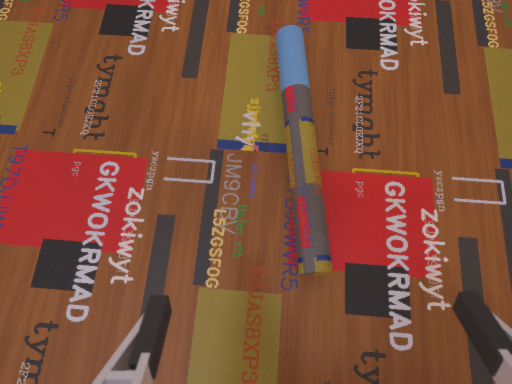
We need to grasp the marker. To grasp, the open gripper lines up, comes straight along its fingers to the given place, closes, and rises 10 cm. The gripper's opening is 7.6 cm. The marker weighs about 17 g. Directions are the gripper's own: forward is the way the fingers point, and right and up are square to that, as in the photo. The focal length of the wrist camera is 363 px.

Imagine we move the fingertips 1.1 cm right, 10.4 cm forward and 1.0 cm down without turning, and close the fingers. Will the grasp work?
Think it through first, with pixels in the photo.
Open fingertips: (234, 162) and (378, 160)
Their height above the table: 0.8 cm
Way in: clear.
The fingers overlap it by 1.5 cm from their tips.
Width at the pads: 1.5 cm
Once gripped, the pads press on it about 5° from head-on.
Weight: about 17 g
Center of mass: (301, 140)
The pads can hold that.
Answer: Yes.

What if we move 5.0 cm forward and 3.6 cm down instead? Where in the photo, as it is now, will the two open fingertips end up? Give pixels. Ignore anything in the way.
(205, 271) and (379, 269)

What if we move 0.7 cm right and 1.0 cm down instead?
(199, 326) and (469, 323)
